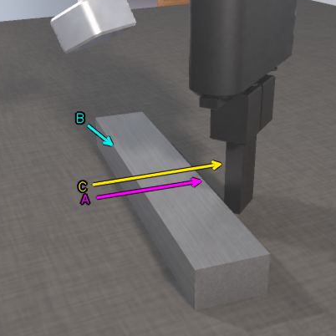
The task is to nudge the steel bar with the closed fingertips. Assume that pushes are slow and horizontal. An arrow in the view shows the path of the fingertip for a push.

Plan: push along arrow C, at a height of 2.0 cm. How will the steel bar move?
It slides, and turns clockwise by about 35° (seen from above).
